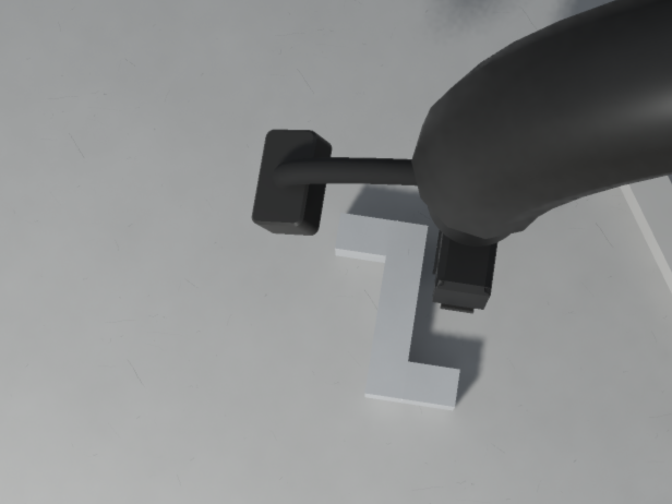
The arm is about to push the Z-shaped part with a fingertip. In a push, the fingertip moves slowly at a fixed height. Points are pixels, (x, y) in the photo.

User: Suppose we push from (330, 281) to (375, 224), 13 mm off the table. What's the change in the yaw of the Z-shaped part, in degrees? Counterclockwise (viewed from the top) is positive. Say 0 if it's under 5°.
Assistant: -20
